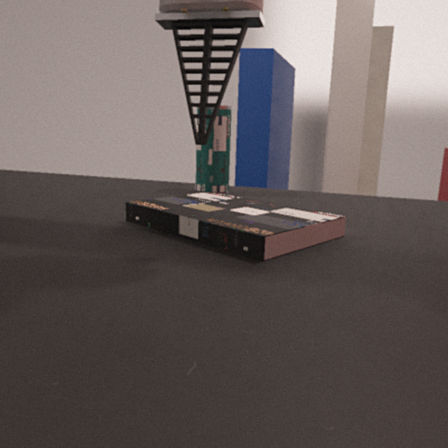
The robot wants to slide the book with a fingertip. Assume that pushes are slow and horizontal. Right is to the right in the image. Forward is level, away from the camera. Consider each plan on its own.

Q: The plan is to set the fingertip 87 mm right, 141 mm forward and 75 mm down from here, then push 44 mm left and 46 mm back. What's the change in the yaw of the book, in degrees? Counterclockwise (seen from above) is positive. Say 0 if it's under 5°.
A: 0

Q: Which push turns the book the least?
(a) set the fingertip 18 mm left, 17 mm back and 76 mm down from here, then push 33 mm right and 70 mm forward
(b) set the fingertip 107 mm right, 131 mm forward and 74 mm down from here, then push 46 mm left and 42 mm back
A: (a)

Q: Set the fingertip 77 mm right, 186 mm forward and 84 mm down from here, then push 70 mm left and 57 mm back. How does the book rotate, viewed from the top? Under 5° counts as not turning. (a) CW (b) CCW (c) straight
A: b

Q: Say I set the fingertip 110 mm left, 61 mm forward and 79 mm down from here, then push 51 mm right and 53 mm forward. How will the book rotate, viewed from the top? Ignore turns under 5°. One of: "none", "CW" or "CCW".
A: CW

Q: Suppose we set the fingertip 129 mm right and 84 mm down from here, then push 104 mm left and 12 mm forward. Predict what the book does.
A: It slides, and turns clockwise by about 25° (seen from above).

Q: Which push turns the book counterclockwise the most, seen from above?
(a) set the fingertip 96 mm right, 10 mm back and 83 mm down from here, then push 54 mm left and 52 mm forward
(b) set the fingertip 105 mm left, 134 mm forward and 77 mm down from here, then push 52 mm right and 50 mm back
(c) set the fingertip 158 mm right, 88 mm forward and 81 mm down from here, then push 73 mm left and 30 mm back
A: (b)

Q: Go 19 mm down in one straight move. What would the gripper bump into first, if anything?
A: Nothing
